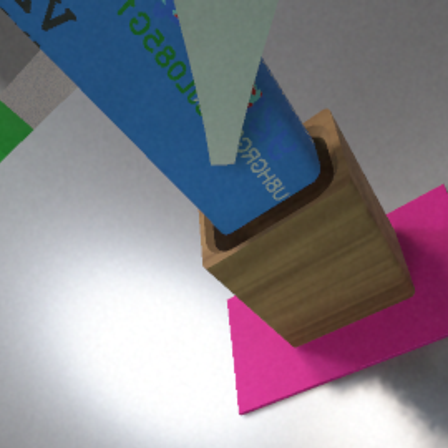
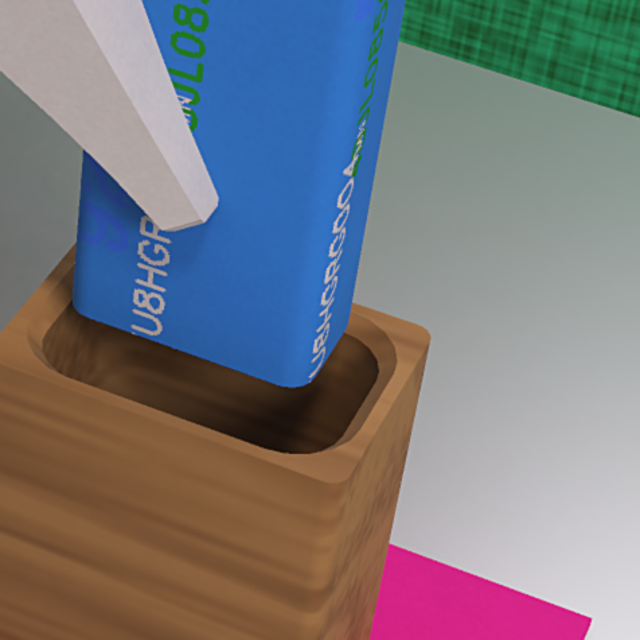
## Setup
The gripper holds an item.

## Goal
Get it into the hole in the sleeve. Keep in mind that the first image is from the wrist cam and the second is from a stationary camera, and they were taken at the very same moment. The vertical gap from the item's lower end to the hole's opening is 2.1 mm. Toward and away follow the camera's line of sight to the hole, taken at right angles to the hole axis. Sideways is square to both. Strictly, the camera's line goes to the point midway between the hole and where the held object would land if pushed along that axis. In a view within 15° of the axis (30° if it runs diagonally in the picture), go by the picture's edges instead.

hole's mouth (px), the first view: (264,190)
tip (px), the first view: (266,188)
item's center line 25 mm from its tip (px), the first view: (213,121)
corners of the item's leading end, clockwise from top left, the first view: (220,198), (310,137), (321,177), (224,237)
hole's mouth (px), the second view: (212,343)
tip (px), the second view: (210,313)
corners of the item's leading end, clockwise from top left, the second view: (125,239), (350,316), (300,393), (68,310)
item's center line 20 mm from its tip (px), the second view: (226,182)
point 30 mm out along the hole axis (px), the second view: (237,142)
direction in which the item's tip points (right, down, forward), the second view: [-0.07, 0.75, 0.66]
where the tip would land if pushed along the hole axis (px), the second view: (208,327)
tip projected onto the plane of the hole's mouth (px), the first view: (270,193)

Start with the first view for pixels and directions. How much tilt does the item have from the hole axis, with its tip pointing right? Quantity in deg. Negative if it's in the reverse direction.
0.2

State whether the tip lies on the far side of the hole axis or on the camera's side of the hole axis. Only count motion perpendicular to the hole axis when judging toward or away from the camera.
camera's side

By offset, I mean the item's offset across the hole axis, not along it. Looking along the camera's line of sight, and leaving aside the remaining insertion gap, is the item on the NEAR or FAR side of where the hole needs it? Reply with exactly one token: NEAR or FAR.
NEAR

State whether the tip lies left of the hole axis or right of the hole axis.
right

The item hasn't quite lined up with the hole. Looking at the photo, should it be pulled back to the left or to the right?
It should be pulled back to the left.

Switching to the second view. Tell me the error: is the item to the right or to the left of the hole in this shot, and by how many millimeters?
To the left, 1 millimeter

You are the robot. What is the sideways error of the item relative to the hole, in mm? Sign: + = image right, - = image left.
-1 mm
